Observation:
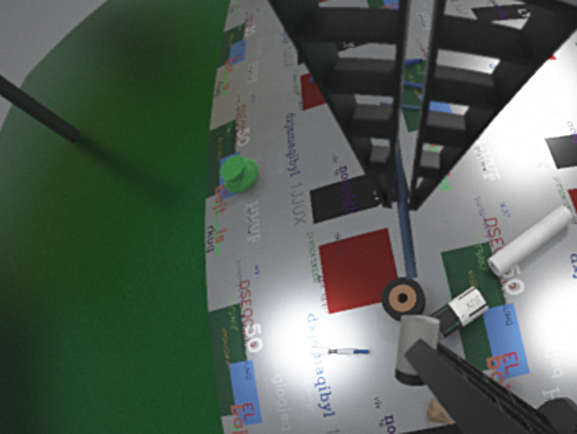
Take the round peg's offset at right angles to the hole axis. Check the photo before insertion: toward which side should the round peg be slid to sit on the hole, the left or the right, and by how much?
The right, 4.7 mm

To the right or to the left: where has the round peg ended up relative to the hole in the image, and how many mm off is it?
To the left, 4.7 mm

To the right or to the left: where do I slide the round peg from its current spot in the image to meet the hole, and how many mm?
To the right, 4.7 mm

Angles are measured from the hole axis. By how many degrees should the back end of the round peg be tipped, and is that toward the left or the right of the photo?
13.4°, toward the right.

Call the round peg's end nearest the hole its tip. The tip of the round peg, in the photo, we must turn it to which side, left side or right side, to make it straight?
left
